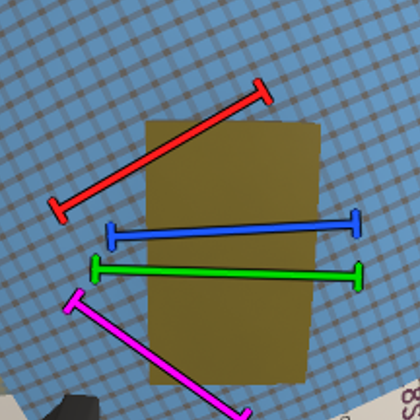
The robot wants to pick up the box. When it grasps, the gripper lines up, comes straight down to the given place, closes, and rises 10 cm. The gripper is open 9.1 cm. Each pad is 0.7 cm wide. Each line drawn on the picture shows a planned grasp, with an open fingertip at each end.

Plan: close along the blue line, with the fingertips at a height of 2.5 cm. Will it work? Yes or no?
Yes
